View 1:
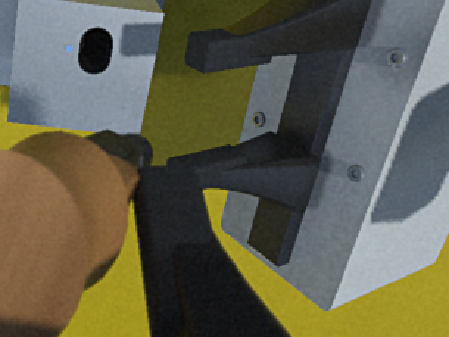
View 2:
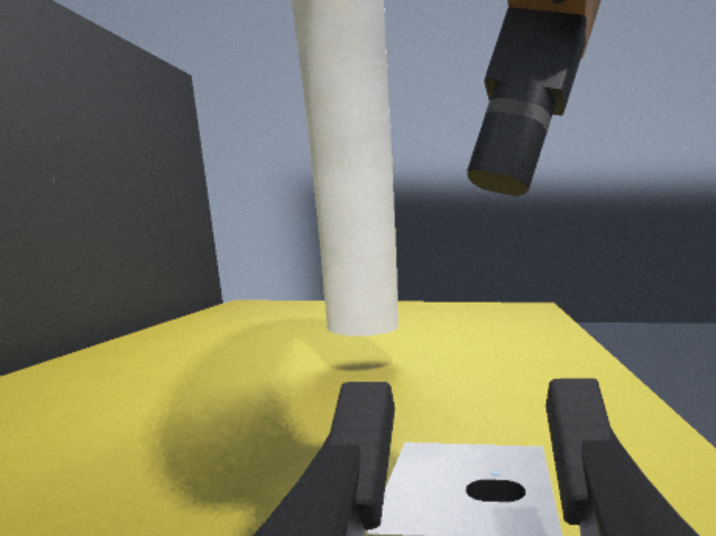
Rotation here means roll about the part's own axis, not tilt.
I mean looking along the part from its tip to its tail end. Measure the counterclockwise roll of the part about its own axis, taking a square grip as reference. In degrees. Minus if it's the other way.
24
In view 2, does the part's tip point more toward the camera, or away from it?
toward
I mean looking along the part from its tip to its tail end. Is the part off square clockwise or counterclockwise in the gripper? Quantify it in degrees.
24° counterclockwise
